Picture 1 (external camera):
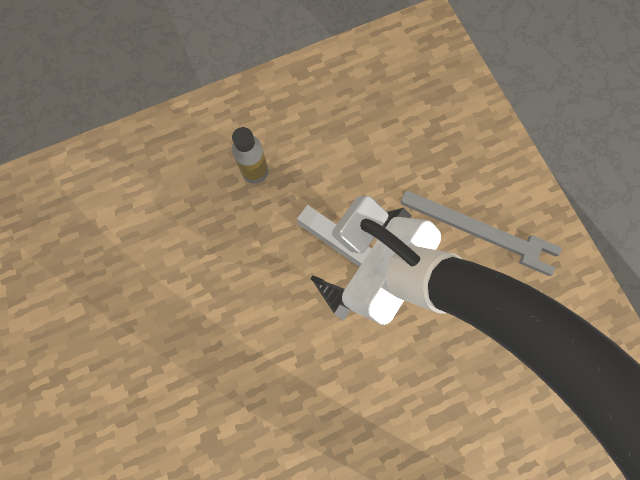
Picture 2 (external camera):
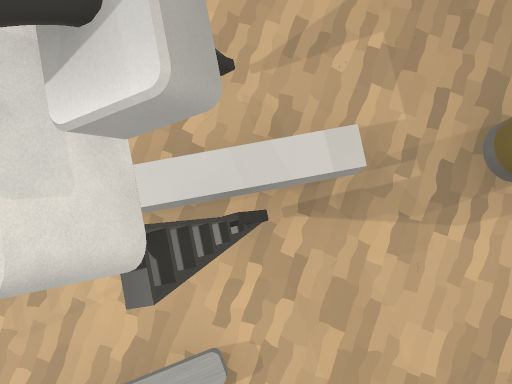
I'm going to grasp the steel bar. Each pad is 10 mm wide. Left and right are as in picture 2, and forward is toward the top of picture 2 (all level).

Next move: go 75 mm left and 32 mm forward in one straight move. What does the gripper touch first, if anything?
The steel bar
